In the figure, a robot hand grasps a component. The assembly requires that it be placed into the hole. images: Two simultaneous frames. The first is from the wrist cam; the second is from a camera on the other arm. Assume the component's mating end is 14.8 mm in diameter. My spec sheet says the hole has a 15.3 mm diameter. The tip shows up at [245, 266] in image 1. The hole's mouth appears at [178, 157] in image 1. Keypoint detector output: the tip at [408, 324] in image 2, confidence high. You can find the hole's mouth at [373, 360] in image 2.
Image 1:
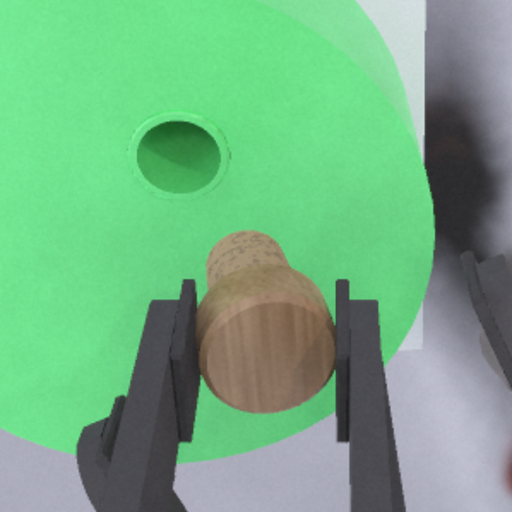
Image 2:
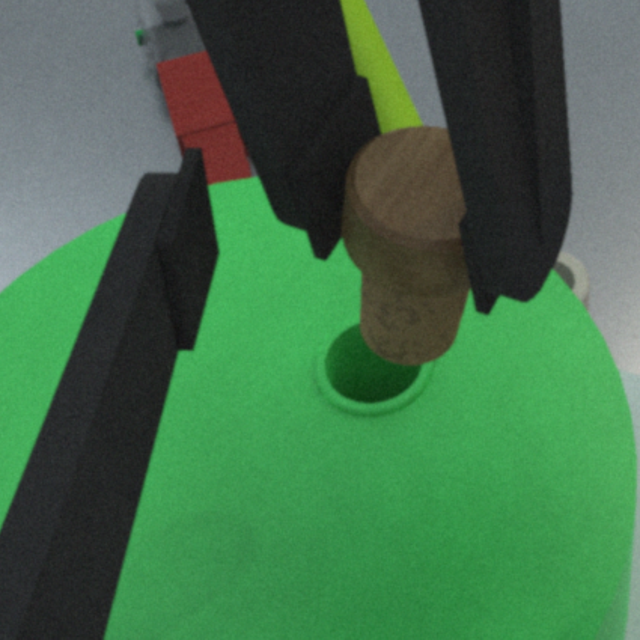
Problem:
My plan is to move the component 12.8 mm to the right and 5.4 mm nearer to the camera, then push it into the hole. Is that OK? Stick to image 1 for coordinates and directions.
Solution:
Not yet. That move goes the wrong way. Tilt the component's tail end 7 degrees to the left and 7 degrees further from the camera, pivoting on its tip. Move the component 12.8 mm to the left and 5.4 mm nearer to the camera. Then guide it straight in.

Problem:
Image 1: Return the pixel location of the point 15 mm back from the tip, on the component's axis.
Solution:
[258, 310]

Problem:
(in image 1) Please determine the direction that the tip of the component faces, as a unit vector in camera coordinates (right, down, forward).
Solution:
[-0.20, -0.44, 0.87]

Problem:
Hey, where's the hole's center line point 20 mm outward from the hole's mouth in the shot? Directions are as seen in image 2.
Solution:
[360, 282]

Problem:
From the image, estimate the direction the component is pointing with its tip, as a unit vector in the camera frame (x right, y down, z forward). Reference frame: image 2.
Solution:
[-0.16, 0.71, 0.68]

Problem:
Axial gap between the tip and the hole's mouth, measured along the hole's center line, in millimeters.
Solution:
25.6 mm

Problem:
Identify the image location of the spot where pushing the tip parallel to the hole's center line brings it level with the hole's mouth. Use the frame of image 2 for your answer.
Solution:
[422, 424]

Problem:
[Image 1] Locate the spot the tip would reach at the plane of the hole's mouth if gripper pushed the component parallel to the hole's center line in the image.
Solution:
[246, 188]

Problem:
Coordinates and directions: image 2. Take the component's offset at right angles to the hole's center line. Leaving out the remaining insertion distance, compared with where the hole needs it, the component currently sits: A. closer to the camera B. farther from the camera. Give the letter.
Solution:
A

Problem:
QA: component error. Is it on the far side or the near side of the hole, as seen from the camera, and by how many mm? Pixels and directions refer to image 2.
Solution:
Near side, 12.7 mm
